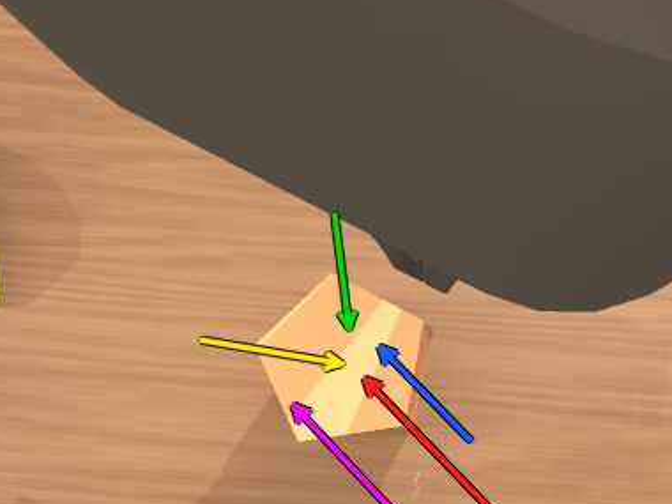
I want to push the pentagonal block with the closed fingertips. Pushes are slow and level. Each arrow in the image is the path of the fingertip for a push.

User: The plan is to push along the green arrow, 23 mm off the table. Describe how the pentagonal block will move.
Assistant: It slides along with almost no turn.
